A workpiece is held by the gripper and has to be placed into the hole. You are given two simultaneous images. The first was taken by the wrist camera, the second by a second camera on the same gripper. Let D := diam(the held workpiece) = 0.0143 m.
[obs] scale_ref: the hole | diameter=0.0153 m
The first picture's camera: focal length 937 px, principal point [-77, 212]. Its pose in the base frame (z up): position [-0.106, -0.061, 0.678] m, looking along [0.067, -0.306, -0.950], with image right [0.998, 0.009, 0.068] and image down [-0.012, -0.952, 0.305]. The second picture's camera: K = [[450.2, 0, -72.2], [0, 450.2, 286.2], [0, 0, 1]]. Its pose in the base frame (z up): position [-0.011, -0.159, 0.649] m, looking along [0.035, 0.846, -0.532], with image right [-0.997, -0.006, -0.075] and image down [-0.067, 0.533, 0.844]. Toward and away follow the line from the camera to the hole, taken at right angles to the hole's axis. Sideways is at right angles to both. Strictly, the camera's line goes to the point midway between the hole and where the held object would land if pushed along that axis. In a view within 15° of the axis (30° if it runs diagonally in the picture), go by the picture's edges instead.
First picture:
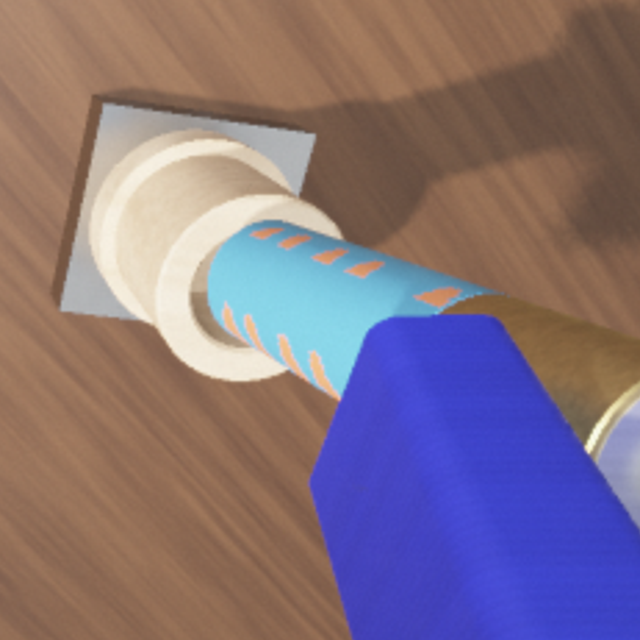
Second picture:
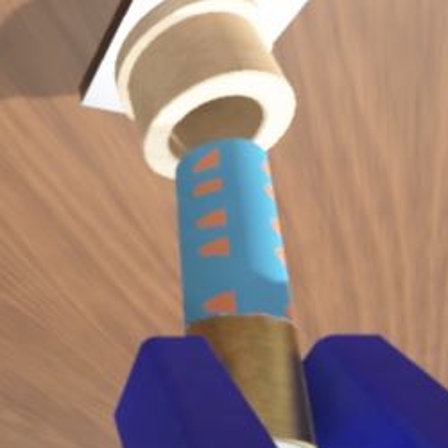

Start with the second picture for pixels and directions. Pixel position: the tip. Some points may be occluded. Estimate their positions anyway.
[218, 165]

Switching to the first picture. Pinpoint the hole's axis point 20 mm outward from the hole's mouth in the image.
[336, 369]

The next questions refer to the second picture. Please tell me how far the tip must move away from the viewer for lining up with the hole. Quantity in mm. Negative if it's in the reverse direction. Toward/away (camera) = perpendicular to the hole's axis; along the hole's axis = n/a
-3.4

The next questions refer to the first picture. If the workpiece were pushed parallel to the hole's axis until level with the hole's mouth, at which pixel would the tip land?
[248, 266]

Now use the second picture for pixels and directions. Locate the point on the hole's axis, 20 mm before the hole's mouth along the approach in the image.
[247, 215]

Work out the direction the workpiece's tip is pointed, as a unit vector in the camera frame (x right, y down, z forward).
[0.17, -0.90, 0.41]

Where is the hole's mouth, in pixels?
[214, 133]

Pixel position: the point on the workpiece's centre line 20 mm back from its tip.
[229, 259]

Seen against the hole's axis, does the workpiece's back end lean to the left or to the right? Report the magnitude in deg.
9 degrees left

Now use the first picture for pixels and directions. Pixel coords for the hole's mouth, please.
[255, 292]

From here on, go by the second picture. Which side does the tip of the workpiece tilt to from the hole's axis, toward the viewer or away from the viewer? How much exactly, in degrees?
2 degrees toward

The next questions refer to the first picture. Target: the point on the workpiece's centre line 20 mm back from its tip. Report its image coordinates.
[375, 332]

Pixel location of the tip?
[264, 280]

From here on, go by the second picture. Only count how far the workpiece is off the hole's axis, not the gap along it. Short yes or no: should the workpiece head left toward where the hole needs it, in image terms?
No

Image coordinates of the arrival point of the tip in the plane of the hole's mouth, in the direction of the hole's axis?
[212, 148]

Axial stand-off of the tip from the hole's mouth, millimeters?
4.6 mm

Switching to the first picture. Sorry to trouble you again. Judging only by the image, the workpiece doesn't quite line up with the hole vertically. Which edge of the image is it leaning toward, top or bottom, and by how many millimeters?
Top, 1.6 mm

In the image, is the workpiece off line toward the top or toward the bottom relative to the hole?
Toward the top
